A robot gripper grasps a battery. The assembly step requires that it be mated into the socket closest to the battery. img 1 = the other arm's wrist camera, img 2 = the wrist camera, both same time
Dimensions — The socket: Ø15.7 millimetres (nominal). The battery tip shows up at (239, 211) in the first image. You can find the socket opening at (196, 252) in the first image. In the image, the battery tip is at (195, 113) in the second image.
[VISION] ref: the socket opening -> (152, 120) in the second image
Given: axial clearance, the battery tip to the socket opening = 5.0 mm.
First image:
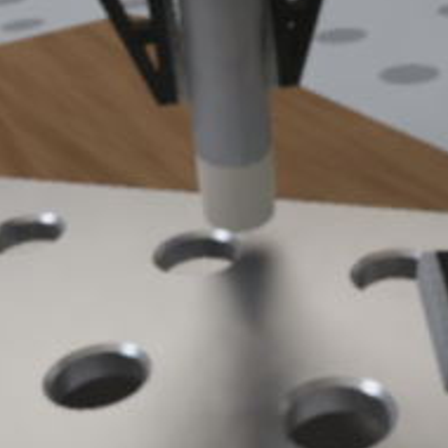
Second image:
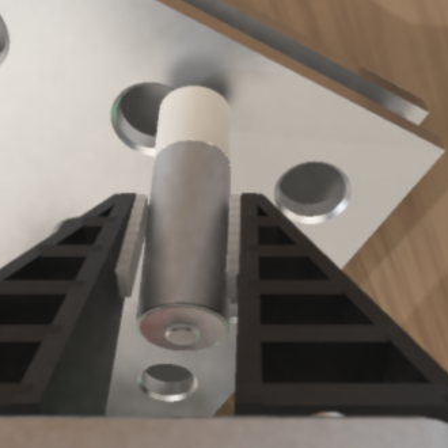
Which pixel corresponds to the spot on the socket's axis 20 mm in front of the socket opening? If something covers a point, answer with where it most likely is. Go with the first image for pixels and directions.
(182, 157)
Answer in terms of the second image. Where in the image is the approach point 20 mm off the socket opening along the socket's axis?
(141, 174)
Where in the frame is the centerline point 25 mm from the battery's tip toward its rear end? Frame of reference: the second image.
(190, 206)
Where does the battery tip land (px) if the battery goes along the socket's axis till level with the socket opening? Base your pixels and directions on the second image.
(197, 101)
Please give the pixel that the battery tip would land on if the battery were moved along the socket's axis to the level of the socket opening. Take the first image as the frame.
(242, 233)
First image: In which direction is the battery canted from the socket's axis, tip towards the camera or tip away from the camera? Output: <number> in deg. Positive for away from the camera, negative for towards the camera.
11
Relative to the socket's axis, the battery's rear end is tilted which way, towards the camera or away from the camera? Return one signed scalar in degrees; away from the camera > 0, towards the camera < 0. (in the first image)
-11
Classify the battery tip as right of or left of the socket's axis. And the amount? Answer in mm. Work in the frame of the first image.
9.3 mm right
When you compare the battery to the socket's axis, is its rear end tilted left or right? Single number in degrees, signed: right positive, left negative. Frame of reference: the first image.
1
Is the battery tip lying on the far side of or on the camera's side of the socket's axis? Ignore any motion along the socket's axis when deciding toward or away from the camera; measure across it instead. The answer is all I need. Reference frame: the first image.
far side
